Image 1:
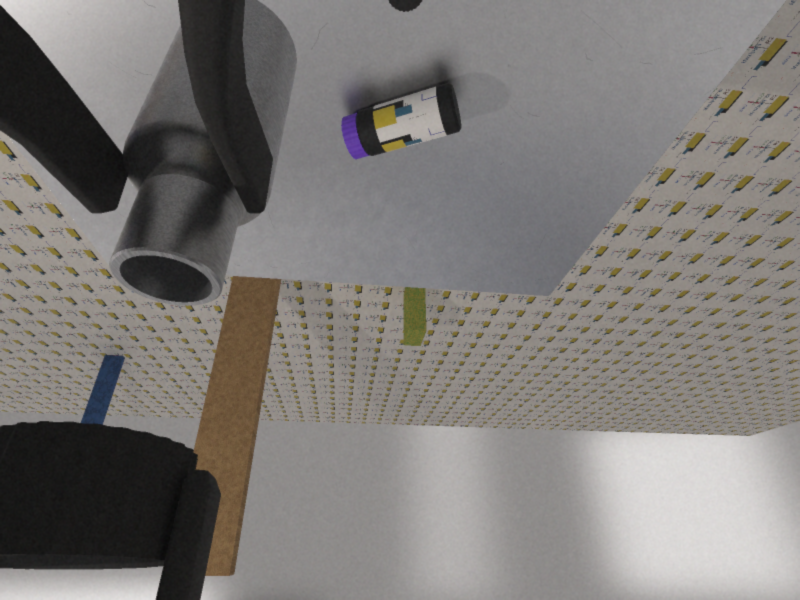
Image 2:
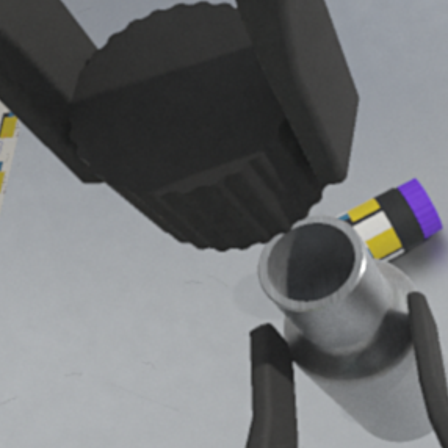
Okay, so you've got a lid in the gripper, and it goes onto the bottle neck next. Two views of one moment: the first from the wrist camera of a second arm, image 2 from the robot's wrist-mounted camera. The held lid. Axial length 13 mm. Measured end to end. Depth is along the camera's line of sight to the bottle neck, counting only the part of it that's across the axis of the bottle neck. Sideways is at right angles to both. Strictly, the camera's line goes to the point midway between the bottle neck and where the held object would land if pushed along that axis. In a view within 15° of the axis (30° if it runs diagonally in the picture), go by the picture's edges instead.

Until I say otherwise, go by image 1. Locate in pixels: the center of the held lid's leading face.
(100, 451)

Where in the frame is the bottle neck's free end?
(167, 280)

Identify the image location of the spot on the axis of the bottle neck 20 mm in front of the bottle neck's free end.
(130, 394)

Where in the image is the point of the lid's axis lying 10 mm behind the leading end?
(72, 534)

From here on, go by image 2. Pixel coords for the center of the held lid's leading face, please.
(238, 162)

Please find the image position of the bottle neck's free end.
(311, 261)

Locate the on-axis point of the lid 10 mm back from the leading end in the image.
(196, 110)

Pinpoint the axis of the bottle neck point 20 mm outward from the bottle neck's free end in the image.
(260, 191)

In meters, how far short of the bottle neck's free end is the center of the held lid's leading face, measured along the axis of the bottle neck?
0.028 m

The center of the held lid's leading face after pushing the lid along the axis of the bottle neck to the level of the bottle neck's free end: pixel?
(315, 268)

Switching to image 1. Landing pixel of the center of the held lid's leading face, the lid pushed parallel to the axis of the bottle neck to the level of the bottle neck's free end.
(159, 275)

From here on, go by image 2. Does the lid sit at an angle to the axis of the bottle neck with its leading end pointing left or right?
right

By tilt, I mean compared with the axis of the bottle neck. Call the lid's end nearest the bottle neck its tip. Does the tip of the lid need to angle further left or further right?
Further left

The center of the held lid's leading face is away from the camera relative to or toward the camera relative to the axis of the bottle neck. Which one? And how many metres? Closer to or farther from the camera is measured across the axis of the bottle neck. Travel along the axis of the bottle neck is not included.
0.002 m toward

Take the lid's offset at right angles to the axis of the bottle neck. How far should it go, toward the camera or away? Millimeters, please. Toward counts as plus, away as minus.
-2 mm

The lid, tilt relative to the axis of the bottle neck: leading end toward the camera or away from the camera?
away

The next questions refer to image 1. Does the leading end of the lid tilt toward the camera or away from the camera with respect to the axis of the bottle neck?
away

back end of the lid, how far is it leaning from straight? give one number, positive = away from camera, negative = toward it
-3°
